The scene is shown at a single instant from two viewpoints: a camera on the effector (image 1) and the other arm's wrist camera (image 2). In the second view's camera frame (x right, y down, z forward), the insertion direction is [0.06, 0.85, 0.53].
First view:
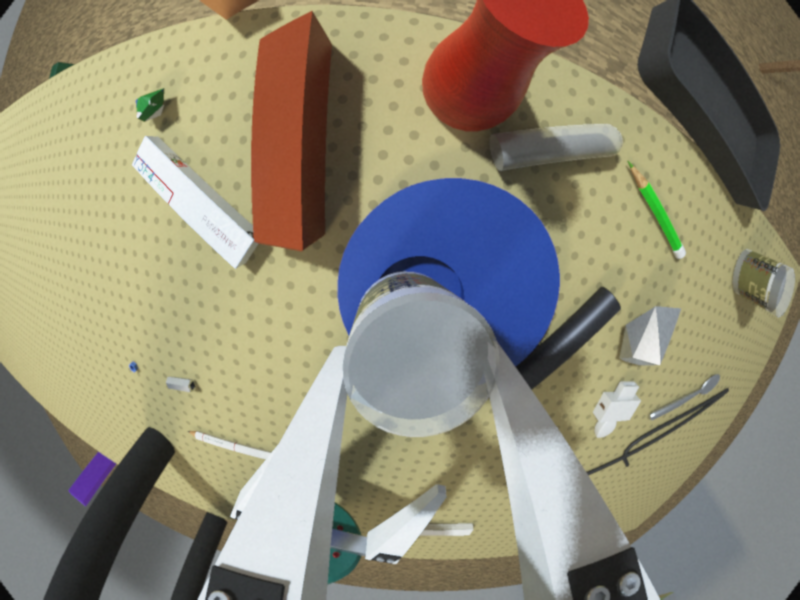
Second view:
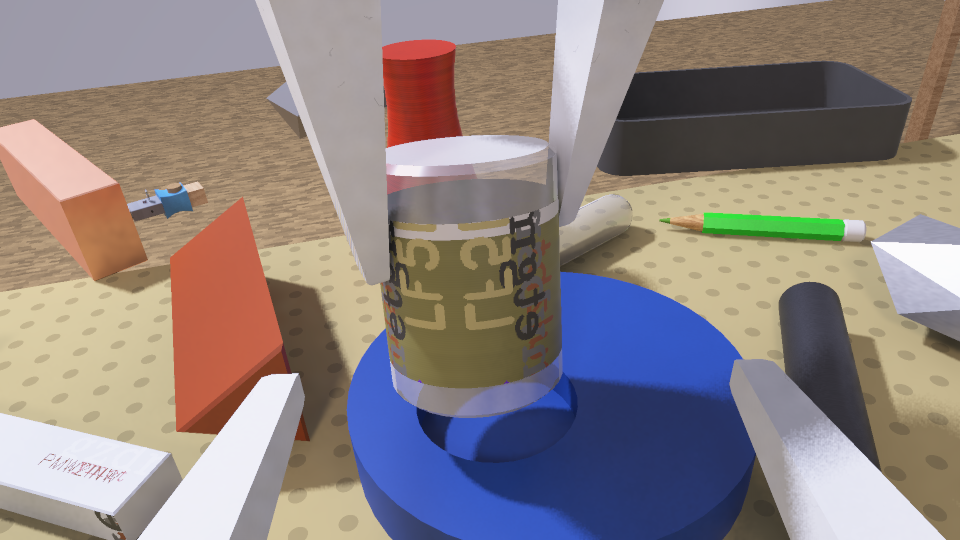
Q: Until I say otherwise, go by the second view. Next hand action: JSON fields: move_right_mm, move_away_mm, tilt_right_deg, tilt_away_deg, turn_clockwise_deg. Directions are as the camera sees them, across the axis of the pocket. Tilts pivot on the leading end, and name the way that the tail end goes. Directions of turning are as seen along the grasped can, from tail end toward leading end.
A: {"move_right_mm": 5.1, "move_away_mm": 6.5, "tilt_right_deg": 0, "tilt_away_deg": -12, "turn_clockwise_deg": 0}
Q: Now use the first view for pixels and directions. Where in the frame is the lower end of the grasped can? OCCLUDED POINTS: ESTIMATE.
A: (406, 319)
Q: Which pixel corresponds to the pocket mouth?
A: (419, 300)
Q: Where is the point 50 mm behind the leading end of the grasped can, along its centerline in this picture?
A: (418, 355)
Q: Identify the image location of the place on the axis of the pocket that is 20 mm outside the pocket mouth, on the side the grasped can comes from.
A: (420, 315)
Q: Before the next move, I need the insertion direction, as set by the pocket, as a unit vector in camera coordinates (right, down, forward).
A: [0.02, -0.38, 0.93]
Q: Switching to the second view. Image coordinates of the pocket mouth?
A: (496, 400)
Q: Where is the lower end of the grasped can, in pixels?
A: (477, 375)
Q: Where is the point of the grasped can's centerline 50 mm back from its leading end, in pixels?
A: (465, 209)
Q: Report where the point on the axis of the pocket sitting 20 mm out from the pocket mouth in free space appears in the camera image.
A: (493, 350)
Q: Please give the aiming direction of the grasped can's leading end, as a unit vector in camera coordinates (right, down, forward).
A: [0.07, 0.94, 0.33]
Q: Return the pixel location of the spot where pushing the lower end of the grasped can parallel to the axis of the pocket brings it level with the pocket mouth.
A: (481, 416)
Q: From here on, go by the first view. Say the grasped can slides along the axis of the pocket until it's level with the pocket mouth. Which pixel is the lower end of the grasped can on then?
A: (406, 307)
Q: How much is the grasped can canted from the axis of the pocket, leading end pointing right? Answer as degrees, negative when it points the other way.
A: -5.5
